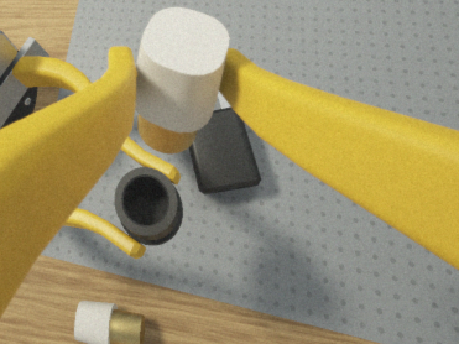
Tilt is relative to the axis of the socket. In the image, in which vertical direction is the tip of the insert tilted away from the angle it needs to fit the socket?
Down
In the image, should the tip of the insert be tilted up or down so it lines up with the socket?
up
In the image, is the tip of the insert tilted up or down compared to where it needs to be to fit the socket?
down
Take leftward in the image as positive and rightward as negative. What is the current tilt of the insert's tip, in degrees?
11°
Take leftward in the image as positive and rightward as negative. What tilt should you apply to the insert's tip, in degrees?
-11°
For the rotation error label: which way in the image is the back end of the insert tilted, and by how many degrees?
Right, 11°
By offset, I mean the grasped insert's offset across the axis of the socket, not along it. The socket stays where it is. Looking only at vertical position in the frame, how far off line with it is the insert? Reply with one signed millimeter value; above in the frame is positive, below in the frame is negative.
+7 mm
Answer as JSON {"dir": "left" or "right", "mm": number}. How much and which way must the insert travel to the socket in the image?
{"dir": "left", "mm": 13}
